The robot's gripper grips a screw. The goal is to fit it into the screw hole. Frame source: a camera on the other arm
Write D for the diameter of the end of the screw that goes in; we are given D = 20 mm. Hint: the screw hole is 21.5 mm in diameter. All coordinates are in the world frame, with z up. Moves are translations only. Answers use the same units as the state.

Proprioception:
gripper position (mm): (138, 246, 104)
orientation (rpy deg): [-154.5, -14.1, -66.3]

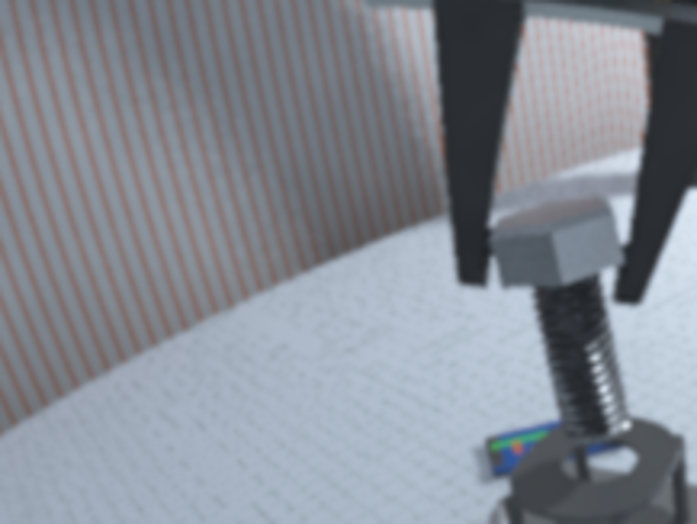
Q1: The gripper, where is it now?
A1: (138, 246, 104)
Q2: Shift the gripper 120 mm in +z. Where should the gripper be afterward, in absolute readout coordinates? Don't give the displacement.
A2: (138, 246, 224)
